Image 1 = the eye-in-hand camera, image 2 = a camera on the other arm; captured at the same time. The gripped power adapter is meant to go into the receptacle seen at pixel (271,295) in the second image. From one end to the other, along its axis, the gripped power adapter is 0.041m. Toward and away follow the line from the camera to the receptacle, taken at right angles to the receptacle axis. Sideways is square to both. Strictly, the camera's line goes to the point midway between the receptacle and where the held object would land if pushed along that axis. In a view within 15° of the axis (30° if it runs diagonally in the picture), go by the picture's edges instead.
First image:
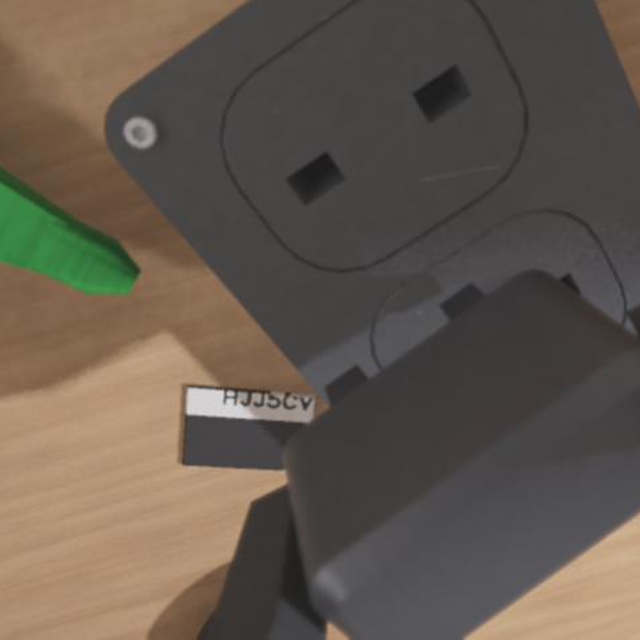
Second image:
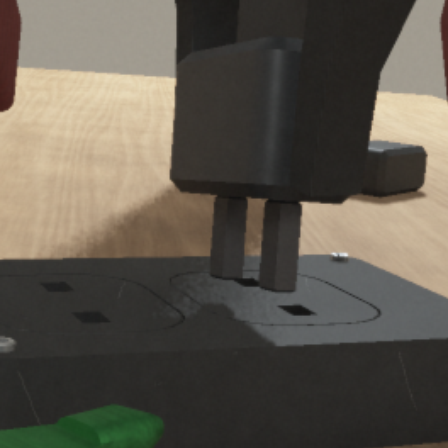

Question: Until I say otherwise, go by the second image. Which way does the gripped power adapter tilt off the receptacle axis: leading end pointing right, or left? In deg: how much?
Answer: Right, 0.3°
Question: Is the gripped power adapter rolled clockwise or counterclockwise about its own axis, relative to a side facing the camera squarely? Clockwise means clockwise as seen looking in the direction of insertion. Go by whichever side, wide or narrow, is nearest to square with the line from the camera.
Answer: Counterclockwise
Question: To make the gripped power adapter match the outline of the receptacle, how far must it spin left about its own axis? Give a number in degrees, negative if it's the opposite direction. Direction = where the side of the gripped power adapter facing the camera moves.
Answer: -0.2
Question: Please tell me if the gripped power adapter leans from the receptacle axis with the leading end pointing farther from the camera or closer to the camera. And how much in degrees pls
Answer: Closer, 8.5°
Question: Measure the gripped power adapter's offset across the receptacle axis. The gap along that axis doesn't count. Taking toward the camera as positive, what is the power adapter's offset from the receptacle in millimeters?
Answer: 17.4 mm
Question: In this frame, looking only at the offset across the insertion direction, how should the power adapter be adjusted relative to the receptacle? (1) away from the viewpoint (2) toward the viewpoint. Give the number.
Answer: 1
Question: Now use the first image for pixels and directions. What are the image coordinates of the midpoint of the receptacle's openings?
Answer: (500, 328)
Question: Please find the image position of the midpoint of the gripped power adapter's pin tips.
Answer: (403, 341)
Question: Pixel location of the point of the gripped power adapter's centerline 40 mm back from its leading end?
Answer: (521, 525)
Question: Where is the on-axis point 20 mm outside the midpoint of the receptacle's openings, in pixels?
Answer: (542, 396)
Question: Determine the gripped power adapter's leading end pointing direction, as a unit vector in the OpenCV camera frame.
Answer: [-0.26, -0.38, 0.89]
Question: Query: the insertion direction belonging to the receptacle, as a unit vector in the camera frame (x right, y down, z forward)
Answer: [-0.12, -0.41, 0.90]
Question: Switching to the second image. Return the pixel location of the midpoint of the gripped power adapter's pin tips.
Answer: (249, 284)
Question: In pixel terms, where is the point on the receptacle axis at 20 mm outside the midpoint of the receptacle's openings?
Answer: (280, 192)
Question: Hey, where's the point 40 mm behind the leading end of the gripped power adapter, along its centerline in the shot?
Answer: (266, 56)
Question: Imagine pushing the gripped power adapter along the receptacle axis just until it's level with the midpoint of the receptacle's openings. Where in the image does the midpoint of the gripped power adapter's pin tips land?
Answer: (247, 316)
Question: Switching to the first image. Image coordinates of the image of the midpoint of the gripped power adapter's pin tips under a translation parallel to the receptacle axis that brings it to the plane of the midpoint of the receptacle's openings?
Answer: (397, 324)
